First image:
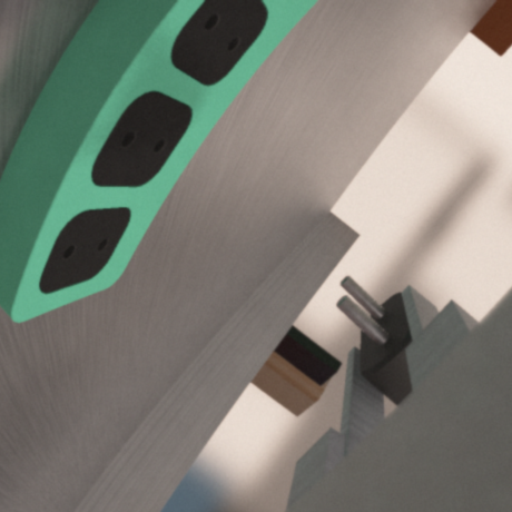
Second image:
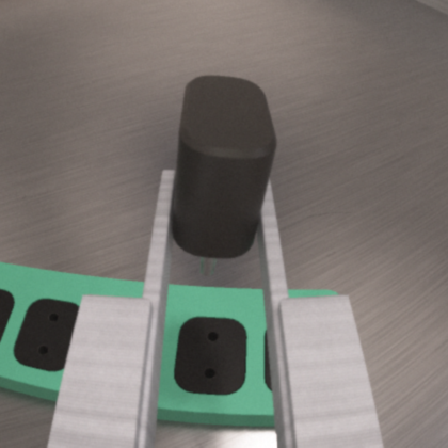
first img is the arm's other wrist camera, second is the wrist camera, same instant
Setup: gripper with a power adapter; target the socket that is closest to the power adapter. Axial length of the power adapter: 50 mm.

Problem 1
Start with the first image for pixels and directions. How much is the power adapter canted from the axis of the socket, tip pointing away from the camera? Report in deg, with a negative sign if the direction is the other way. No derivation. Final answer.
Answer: -7
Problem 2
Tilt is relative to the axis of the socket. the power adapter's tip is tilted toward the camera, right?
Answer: yes
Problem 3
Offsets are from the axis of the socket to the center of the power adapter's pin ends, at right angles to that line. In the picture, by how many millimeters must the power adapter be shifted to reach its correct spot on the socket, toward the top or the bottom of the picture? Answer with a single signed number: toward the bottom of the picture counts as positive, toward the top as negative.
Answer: +1.8 mm
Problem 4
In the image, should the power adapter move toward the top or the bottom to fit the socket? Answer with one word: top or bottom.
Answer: bottom
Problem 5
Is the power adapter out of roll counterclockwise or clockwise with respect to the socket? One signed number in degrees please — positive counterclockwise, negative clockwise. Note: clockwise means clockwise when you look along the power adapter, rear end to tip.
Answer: 4
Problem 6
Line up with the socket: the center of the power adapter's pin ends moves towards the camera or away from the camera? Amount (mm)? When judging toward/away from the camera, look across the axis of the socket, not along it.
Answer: towards, 4.8 mm
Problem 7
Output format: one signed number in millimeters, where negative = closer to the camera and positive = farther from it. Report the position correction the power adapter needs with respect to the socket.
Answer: -4.8
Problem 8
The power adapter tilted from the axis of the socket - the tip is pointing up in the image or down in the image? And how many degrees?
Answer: up, 5°
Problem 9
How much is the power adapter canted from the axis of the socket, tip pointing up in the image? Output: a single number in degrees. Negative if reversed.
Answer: 5
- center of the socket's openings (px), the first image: [145, 143]
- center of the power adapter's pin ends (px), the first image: [342, 288]
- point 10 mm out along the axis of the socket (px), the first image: [167, 160]
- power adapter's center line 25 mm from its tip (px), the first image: [400, 343]
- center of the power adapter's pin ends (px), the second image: [207, 248]
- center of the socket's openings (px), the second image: [211, 354]
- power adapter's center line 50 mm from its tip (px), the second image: [227, 107]
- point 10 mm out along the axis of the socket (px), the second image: [211, 345]
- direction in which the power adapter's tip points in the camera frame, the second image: [-0.11, 0.84, 0.52]
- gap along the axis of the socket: 75.1 mm
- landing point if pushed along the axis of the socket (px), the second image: [210, 344]
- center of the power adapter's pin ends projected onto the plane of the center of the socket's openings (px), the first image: [154, 143]
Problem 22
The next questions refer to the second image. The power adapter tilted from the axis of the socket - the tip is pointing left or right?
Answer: left
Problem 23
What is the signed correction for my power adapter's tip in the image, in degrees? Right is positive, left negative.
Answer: 7°
